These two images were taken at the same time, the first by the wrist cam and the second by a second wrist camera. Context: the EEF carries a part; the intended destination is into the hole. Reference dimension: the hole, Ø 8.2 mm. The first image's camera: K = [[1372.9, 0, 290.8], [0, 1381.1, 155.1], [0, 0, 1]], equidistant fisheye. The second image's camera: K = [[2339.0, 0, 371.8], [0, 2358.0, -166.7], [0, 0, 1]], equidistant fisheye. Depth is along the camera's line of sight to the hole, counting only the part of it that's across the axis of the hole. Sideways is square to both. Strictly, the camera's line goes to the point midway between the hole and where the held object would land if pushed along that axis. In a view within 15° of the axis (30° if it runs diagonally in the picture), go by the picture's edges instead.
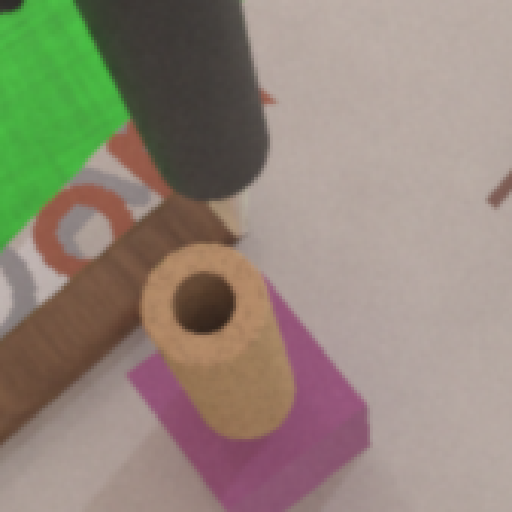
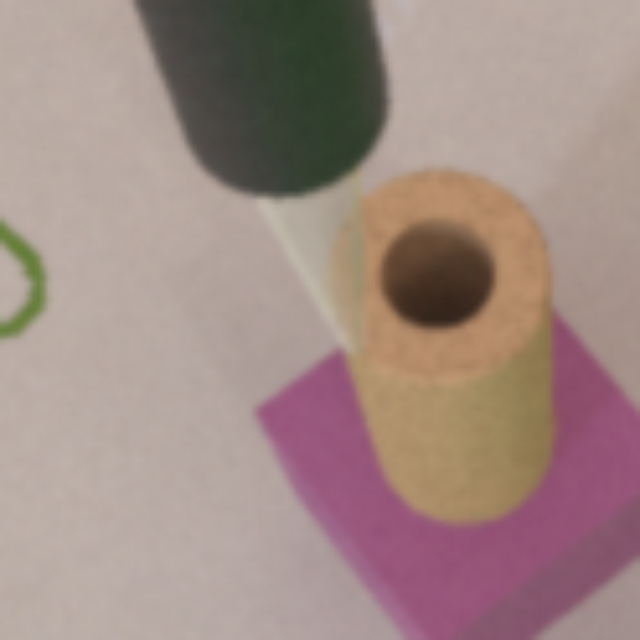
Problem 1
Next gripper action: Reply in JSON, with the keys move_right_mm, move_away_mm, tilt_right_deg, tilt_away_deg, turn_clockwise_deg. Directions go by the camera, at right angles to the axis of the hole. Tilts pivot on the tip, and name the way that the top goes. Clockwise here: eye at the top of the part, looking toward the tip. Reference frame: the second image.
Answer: {"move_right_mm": 6.5, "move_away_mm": 5.6, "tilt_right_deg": 0, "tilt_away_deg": -6, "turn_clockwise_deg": 0}
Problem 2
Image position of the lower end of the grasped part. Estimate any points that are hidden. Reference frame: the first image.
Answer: (239, 230)
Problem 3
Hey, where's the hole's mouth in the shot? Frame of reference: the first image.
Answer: (203, 303)
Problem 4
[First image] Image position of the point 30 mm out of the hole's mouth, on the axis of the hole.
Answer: (165, 221)
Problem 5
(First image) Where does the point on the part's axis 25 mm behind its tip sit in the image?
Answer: (219, 172)
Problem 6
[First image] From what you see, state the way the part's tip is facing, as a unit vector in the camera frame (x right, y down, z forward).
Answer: [0.05, 0.29, 0.96]
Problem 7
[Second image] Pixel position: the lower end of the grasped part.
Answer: (354, 343)
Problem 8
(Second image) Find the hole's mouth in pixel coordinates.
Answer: (437, 273)
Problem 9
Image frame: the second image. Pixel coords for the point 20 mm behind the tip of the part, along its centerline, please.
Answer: (317, 217)
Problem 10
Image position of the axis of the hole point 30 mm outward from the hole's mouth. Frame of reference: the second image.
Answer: (411, 116)
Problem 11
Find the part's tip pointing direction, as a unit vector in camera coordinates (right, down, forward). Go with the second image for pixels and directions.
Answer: [0.10, 0.55, 0.83]
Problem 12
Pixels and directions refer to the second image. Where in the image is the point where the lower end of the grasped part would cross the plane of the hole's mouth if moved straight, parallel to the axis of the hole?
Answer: (363, 371)
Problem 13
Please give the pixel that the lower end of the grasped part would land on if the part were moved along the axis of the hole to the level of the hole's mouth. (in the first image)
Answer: (245, 249)
